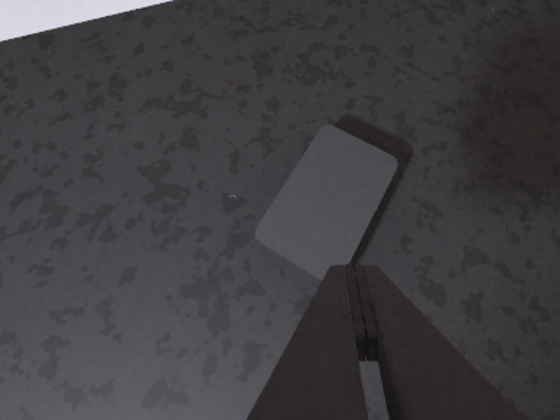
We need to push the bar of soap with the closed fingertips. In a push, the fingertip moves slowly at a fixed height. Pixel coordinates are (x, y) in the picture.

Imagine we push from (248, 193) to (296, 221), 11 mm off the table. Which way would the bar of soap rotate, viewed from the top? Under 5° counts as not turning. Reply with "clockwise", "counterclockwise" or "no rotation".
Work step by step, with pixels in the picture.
In the picture, it goes mostly right.
The center of mass is at (329, 203).
The push's line passes below the center of mass.
Pushing right, below the center of mass, turns it counterclockwise.
Answer: counterclockwise
